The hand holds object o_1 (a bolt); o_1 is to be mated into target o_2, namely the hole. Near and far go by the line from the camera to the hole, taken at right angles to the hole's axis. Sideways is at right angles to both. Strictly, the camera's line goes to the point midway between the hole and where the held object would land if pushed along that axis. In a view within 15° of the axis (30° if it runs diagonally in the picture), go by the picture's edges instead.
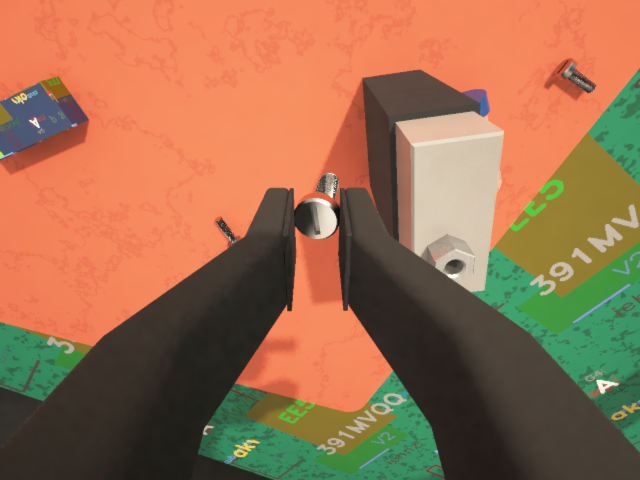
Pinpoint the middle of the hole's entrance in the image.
(454, 268)
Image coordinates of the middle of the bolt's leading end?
(329, 181)
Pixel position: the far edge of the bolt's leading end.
(333, 190)
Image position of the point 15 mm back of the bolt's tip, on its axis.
(321, 203)
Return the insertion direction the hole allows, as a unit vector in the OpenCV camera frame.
[-0.01, -0.52, 0.85]
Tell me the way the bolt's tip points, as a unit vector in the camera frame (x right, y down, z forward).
[0.16, -0.51, 0.85]
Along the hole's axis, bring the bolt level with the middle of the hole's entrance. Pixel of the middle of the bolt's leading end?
(329, 178)
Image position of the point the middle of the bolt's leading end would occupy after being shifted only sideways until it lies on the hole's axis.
(456, 272)
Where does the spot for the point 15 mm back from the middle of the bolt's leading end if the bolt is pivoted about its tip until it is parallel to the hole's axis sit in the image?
(331, 204)
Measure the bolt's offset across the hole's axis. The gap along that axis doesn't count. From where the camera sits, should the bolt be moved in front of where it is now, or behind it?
behind
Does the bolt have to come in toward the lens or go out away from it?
out
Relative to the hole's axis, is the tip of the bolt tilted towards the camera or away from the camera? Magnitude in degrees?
4° away
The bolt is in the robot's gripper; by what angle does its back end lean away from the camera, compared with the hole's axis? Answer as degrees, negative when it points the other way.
-4
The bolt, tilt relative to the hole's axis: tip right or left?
Right
